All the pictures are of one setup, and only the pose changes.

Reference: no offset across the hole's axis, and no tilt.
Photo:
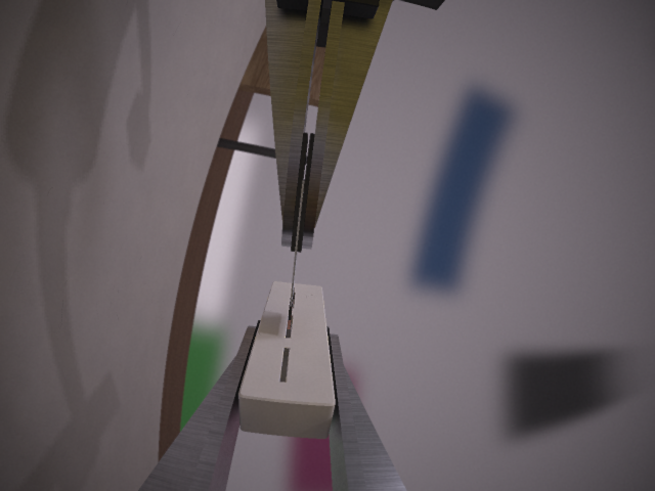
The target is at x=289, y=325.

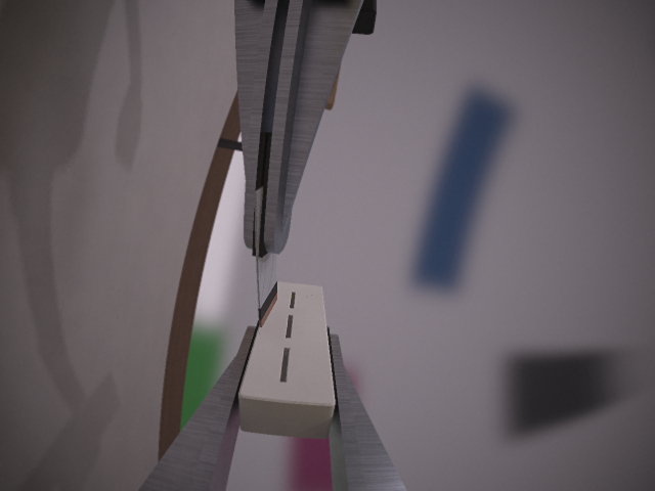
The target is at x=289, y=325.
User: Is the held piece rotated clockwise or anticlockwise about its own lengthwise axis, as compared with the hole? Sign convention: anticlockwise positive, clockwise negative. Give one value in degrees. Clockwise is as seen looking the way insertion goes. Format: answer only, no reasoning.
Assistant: -13
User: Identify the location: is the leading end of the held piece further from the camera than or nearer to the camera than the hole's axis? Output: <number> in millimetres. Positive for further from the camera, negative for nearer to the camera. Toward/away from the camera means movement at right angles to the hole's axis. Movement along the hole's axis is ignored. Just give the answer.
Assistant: 3.6
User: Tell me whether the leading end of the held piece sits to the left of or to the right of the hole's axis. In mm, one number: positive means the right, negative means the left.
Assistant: -9.1
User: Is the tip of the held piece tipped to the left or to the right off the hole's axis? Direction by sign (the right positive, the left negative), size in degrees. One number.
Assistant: 4
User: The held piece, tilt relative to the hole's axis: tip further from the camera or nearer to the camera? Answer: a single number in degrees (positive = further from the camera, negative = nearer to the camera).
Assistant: 15
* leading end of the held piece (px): x=268, y=312
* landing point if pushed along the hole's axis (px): x=268, y=319
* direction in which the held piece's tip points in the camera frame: [-0.07, 0.88, 0.48]

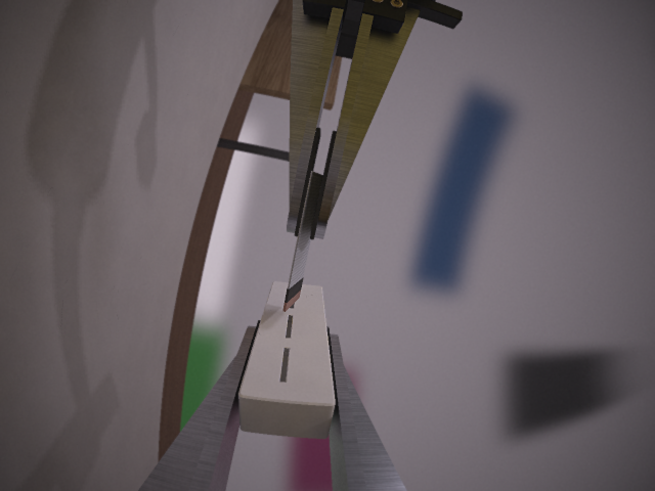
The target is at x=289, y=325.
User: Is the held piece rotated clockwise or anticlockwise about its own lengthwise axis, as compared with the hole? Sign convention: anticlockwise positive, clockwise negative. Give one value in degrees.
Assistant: -16
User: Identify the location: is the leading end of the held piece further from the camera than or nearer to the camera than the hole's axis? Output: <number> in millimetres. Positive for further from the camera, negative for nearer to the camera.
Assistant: 6.6
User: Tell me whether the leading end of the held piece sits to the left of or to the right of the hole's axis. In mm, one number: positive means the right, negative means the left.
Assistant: 0.2
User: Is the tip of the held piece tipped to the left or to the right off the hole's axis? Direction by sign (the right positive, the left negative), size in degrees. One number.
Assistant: -5
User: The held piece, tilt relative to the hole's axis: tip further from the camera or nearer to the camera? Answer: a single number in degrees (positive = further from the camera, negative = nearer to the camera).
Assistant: -2
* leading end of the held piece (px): x=291, y=304
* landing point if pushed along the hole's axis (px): x=290, y=318
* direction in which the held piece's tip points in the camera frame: [-0.20, 0.96, 0.18]
